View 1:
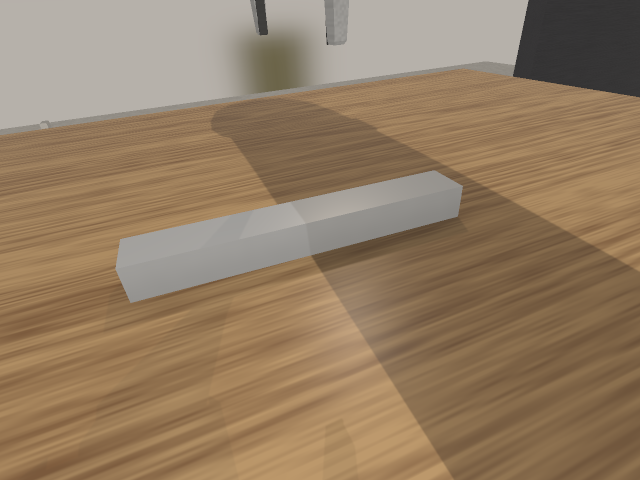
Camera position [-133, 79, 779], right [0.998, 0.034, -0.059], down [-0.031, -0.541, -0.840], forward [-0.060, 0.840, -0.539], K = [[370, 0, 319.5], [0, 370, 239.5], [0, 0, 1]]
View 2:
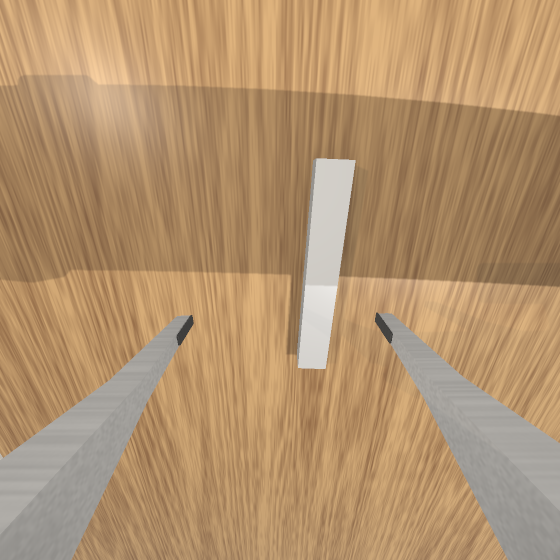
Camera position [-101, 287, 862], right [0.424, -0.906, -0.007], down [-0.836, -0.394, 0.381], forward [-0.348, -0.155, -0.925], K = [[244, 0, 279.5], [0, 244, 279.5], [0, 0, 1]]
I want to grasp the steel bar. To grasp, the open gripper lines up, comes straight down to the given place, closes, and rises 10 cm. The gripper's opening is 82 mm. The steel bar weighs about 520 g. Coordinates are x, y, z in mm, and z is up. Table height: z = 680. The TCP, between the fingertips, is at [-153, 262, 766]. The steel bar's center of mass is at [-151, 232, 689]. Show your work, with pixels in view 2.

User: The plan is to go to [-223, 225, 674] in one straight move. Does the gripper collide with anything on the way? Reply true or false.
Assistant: Path of the gripper's tip: [283, 318] to [286, 340]
Height above the table: 86 mm to -6 mm
After 115 mm, a finger hits the table at [333, 337].
Answer: true
